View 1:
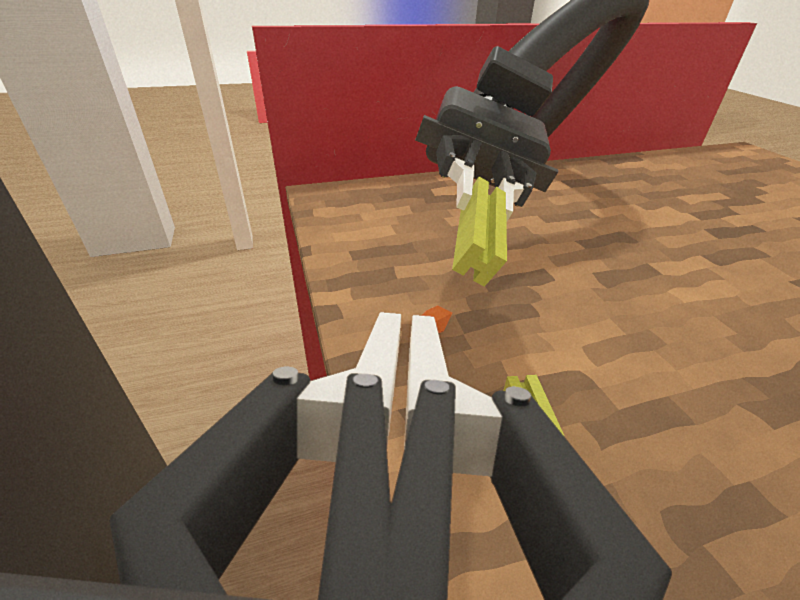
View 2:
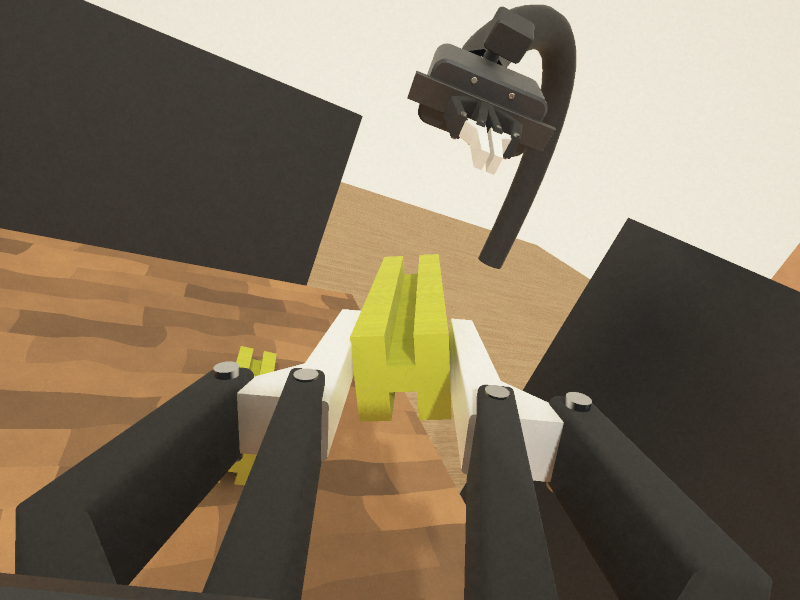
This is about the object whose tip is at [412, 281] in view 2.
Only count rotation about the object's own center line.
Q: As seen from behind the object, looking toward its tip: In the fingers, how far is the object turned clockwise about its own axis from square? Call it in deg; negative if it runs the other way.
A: -8

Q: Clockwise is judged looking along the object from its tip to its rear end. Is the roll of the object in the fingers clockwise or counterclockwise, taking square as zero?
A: clockwise
